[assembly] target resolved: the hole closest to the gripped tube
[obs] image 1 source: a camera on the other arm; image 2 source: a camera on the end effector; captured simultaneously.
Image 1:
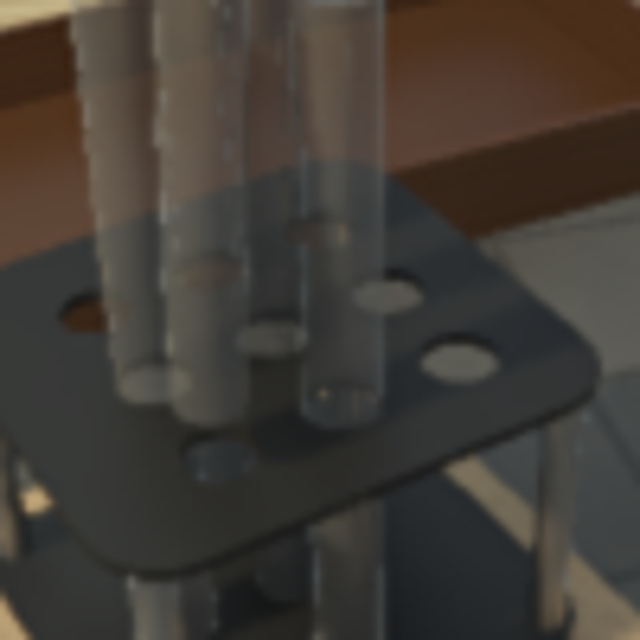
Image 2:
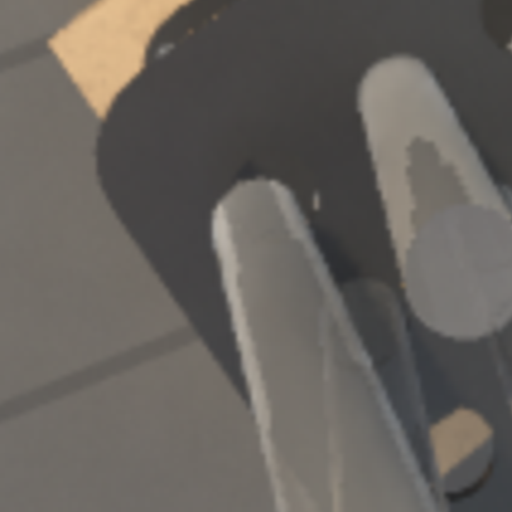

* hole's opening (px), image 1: (218, 454)
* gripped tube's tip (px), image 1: (211, 406)
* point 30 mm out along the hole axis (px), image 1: (198, 222)
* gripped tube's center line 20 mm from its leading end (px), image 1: (204, 234)
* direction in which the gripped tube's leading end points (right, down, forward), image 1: [-0.04, 0.79, 0.61]
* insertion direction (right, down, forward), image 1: [-0.02, 0.71, 0.71]
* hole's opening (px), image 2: (274, 196)
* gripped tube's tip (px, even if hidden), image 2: (256, 221)
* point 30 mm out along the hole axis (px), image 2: (270, 305)
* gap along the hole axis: 8.1 mm
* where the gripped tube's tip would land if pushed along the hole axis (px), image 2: (258, 196)
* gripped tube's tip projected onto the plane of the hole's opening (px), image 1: (216, 464)
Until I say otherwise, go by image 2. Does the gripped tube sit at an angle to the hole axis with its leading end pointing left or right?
left
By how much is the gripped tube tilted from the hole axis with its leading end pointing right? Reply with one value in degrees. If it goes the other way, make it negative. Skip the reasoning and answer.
-8
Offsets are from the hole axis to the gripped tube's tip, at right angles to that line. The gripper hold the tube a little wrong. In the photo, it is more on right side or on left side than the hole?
Left side
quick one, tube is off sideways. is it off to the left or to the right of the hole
to the left
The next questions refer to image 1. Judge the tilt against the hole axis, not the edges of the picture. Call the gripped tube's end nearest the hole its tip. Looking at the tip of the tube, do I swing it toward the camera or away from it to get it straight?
Away
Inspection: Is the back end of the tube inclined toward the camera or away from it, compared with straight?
The back end is inclined 7° away from the camera.
